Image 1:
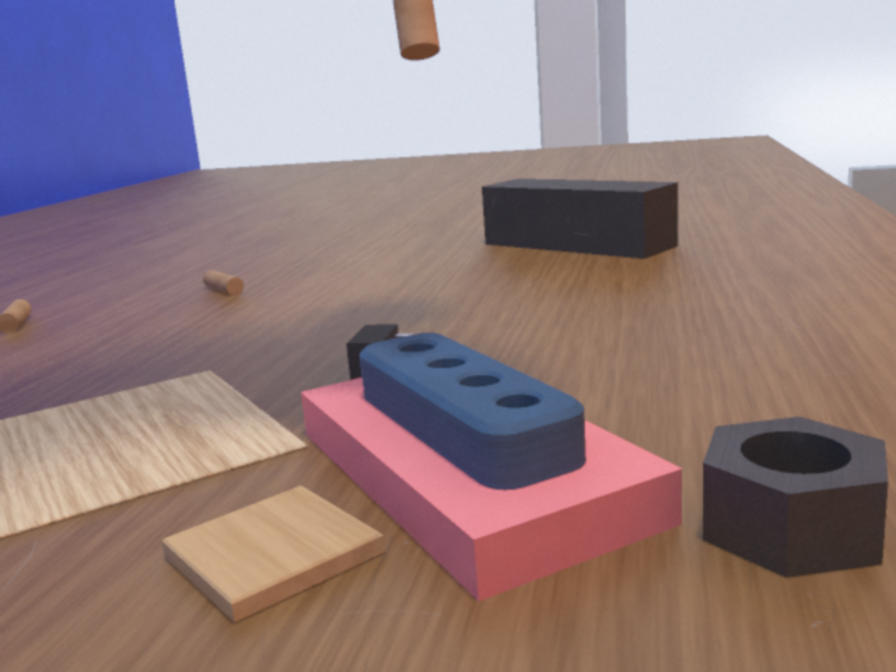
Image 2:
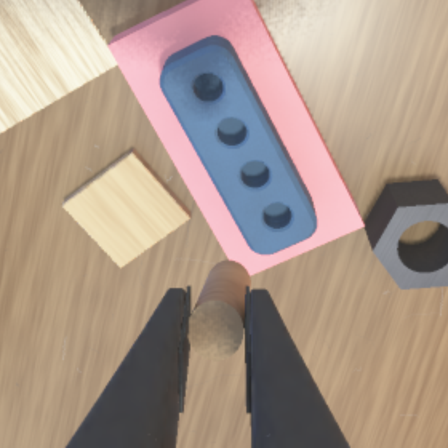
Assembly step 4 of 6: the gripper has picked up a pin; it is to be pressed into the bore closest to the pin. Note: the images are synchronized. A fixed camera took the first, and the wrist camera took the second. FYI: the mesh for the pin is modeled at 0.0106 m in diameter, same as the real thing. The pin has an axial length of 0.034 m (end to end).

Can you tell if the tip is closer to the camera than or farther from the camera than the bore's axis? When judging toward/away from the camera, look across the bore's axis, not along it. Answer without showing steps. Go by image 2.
Farther

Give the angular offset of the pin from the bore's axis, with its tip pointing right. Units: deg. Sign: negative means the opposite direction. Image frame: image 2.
4

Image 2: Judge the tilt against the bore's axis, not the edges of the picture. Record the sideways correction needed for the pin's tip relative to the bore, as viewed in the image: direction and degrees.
Left, 4°

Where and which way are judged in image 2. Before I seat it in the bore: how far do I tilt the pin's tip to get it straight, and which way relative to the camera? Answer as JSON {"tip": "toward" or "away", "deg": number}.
{"tip": "toward", "deg": 22}

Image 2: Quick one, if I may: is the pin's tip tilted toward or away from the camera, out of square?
Away
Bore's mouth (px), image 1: (446, 361)
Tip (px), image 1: (420, 51)
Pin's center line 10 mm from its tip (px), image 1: (414, 15)
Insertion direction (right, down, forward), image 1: [0.08, 0.96, 0.28]
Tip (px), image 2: (229, 283)
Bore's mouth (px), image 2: (232, 132)
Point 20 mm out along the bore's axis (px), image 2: (231, 156)
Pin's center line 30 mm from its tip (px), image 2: (217, 323)
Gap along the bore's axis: 8.58 cm
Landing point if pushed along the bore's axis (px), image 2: (231, 136)
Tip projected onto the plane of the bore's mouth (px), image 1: (446, 362)

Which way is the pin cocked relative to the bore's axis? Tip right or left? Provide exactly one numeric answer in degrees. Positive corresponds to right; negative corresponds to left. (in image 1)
3

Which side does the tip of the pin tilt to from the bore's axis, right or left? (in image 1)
Right
